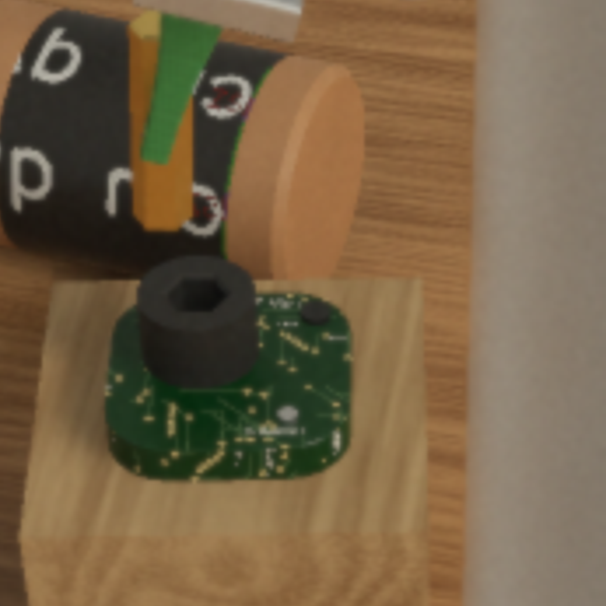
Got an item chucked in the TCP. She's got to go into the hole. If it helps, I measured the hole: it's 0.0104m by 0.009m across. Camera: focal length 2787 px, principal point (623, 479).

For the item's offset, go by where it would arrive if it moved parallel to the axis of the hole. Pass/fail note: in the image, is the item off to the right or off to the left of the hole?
Off to the left
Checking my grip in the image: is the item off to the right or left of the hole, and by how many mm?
Left, 4 mm
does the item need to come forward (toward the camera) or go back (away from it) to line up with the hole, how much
forward, 3 mm
